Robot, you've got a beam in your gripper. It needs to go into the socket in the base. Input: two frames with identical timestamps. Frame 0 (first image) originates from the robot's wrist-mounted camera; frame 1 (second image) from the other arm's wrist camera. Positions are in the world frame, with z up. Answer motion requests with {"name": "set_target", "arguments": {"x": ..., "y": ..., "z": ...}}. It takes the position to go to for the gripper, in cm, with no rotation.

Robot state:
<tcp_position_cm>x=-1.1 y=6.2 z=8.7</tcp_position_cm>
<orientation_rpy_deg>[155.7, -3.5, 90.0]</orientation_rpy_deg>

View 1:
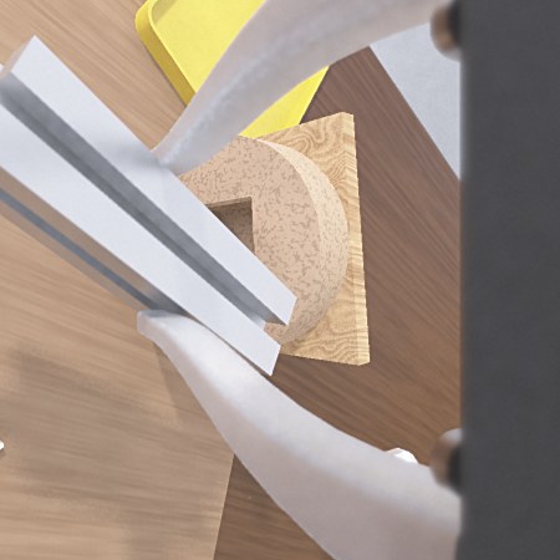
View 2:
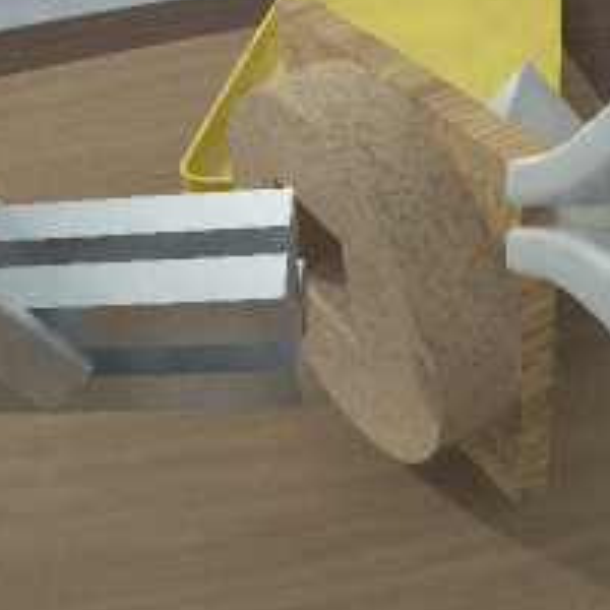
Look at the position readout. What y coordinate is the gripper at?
6.2
